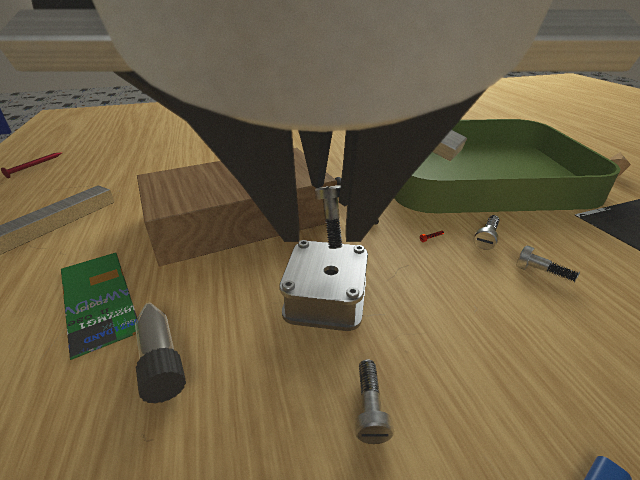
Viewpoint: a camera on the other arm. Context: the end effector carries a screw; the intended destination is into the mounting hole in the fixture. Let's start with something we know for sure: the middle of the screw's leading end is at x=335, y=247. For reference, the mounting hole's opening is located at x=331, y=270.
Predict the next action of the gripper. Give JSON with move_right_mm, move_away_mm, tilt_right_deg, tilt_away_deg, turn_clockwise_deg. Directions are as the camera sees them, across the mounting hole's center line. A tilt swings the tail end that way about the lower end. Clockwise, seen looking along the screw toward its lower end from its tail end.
{"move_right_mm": -2.3, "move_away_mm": -3.4, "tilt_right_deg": 7, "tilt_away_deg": -24, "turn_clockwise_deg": 0}
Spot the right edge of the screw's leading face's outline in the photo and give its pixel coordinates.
x=342, y=246
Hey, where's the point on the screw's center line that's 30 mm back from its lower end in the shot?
x=329, y=191
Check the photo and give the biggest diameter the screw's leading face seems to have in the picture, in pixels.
14 px
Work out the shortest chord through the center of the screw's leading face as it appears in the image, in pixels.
3 px
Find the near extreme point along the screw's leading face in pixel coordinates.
x=335, y=249
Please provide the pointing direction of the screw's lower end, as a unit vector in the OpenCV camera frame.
[0.12, 0.98, 0.18]
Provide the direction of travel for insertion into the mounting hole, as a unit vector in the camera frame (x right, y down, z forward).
[0.00, 0.83, 0.56]
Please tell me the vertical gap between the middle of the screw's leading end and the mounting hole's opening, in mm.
13.0 mm
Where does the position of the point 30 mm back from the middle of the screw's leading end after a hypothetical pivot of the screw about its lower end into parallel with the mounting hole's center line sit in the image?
x=336, y=197
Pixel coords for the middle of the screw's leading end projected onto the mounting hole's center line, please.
x=331, y=251
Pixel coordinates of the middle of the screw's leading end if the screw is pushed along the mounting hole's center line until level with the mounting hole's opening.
x=335, y=266
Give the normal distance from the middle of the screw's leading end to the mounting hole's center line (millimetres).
4.1 mm
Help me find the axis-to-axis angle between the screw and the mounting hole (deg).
24.8 degrees
